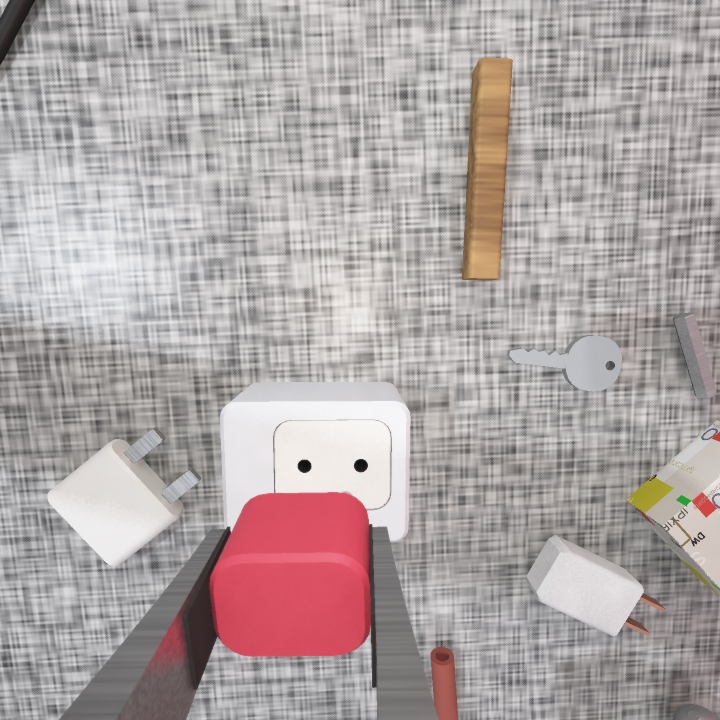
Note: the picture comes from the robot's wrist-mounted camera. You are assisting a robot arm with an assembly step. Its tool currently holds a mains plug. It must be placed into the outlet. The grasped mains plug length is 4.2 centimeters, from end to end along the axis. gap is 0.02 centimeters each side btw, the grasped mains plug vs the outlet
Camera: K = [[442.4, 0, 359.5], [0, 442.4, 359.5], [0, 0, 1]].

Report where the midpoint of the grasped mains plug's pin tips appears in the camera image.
(313, 497)

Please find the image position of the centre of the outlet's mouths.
(332, 465)

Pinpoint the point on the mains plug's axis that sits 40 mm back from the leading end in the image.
(291, 603)

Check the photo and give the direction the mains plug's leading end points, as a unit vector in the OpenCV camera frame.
[0.01, -0.23, 0.97]

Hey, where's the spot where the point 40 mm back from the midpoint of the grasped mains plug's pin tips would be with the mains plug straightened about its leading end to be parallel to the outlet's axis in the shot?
(297, 583)

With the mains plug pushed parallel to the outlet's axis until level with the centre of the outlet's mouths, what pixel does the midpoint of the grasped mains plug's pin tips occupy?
(318, 470)

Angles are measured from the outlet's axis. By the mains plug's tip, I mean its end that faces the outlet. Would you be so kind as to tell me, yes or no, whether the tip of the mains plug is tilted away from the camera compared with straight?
No

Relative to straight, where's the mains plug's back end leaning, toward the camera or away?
It's leaning away from the camera.

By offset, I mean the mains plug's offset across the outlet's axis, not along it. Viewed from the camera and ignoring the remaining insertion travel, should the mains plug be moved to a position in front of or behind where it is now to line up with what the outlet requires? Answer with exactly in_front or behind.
in_front

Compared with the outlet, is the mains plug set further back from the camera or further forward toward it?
Further back

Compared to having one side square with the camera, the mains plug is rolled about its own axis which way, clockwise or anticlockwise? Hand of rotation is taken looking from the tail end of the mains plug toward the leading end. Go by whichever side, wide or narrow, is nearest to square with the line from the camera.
anticlockwise

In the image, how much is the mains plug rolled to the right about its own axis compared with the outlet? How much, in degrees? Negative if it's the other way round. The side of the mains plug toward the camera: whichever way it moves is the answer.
-1

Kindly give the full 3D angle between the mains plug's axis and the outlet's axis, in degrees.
7°
